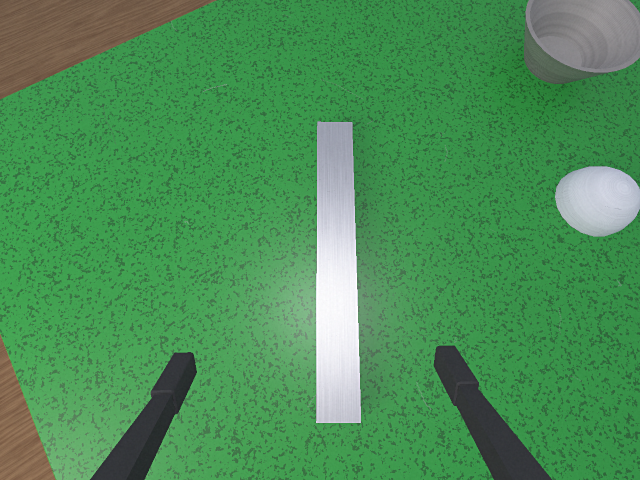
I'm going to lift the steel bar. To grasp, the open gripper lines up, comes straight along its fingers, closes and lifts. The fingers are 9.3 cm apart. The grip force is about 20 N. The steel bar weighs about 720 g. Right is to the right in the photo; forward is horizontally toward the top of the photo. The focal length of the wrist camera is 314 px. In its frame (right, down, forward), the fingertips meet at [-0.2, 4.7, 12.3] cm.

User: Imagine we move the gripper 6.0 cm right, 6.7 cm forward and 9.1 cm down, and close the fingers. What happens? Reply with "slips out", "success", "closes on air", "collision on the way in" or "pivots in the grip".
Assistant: collision on the way in
